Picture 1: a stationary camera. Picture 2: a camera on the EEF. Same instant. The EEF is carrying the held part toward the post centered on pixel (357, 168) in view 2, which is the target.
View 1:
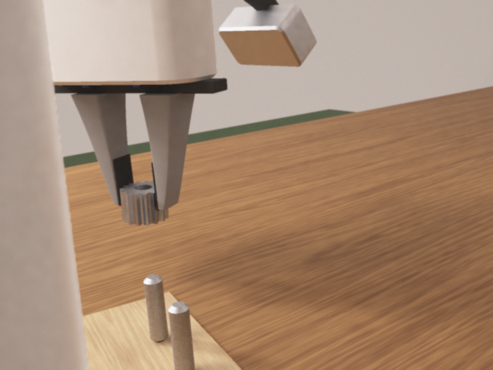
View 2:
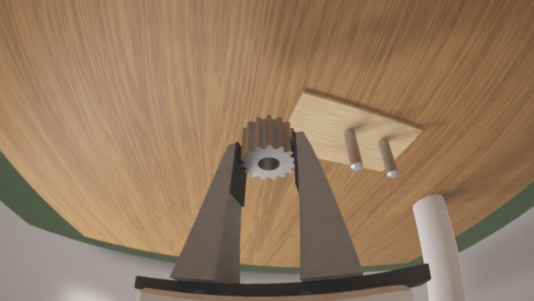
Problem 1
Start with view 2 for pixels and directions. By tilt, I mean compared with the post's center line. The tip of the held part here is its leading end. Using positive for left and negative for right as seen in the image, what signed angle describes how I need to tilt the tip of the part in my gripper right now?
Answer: -2°
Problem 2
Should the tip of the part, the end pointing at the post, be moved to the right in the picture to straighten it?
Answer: Yes
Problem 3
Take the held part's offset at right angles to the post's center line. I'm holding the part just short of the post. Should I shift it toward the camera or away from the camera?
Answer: I should shift it away from the camera.
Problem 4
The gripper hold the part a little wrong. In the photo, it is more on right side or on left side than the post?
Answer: Left side
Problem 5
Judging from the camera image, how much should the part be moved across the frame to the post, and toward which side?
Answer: 47.7 mm toward the right
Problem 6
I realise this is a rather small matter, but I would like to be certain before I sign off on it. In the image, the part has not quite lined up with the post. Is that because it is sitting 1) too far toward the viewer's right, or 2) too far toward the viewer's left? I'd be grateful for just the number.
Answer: 2
